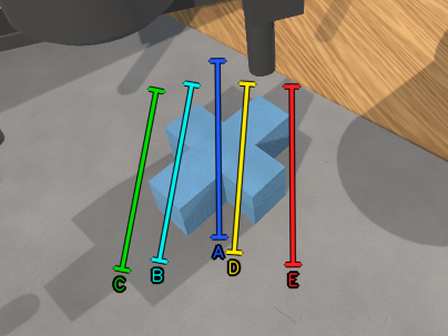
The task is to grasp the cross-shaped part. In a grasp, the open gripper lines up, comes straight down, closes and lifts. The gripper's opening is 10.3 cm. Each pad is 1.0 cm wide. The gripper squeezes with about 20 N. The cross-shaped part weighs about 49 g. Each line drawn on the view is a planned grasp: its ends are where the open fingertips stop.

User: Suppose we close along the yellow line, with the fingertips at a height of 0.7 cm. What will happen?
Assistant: It's held firmly, and lifts cleanly.
